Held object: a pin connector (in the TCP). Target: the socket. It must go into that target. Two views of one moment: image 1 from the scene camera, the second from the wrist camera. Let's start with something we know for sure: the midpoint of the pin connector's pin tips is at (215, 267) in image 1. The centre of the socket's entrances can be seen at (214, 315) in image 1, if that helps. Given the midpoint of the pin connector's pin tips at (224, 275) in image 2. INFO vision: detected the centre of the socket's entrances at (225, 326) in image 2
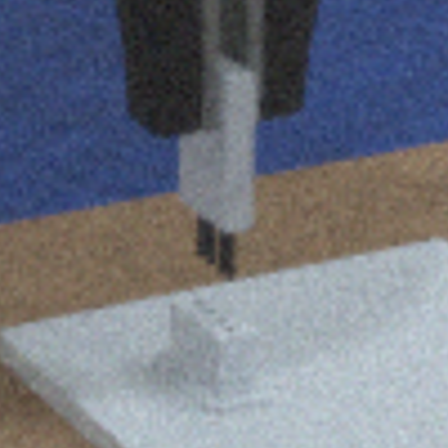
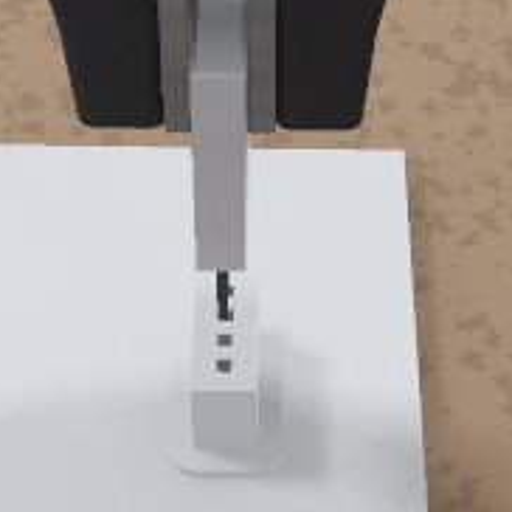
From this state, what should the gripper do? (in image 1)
It's lined up and straight, so push it straight in.
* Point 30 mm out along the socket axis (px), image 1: (218, 73)
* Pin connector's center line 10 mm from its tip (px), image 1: (216, 187)
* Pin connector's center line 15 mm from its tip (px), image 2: (222, 132)
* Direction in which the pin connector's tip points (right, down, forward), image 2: [-0.03, 0.69, 0.72]
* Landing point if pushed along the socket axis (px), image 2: (225, 326)
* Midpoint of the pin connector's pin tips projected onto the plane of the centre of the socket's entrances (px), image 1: (214, 315)

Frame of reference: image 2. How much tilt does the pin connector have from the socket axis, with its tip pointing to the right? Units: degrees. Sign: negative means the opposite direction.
0
